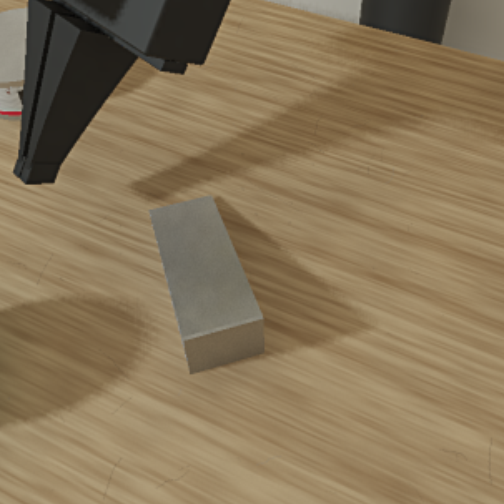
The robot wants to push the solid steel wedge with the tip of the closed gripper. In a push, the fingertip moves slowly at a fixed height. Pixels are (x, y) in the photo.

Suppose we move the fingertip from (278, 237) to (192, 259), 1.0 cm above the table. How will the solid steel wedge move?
It slides, and turns counterclockwise by about 30° (seen from above).
